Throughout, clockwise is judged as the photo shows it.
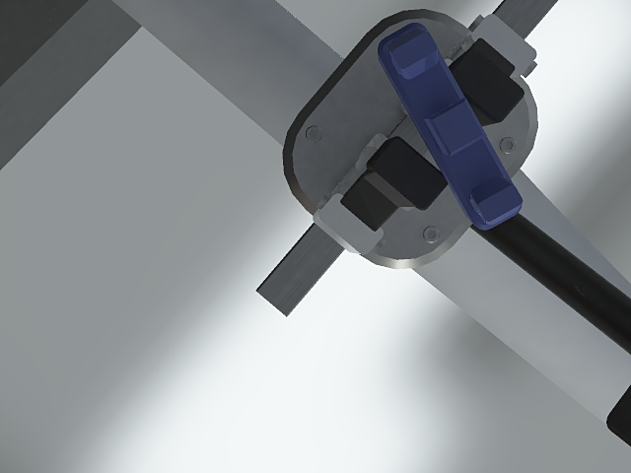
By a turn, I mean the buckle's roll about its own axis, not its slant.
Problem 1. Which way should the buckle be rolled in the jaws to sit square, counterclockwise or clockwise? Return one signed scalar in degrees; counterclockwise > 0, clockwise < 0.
20
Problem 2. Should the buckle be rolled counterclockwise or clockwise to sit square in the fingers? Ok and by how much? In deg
20 degrees counterclockwise
